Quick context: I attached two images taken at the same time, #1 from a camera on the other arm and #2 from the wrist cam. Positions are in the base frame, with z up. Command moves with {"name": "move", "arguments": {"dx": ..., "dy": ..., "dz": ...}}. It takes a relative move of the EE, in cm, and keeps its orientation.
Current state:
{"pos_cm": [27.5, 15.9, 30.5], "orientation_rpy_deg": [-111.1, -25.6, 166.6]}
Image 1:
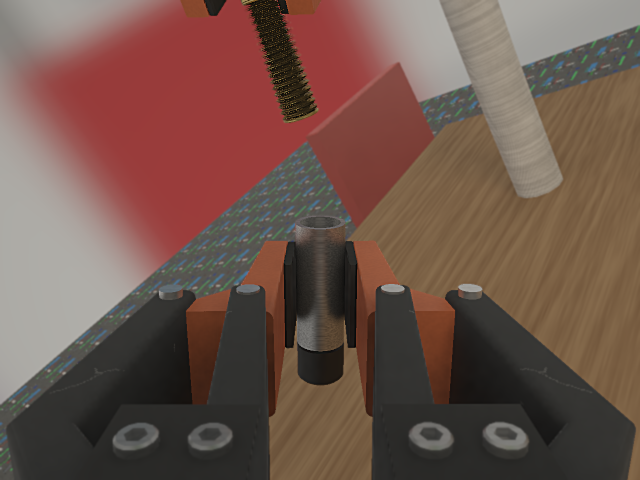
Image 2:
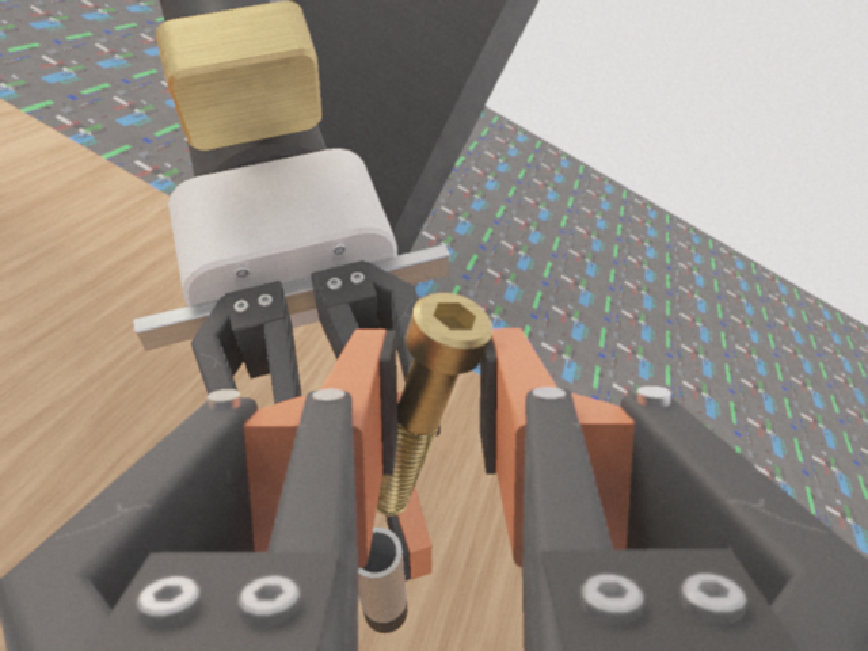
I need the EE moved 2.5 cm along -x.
{"name": "move", "arguments": {"dx": -2.5, "dy": 0.0, "dz": 0.0}}
